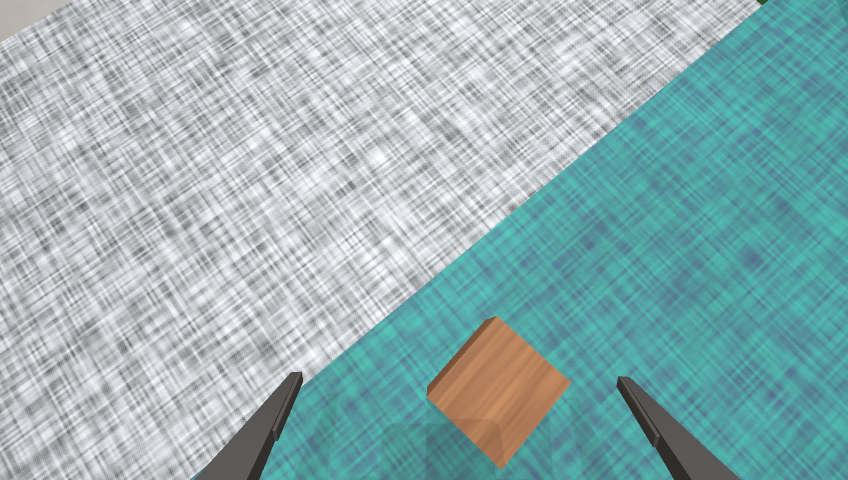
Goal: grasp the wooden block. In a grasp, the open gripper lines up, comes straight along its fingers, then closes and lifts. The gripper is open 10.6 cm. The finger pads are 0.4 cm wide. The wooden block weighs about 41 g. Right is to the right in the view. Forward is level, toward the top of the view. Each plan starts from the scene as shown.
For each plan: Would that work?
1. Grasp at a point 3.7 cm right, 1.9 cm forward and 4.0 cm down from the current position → No.
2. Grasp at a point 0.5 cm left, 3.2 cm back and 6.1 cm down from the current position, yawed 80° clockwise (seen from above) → No.
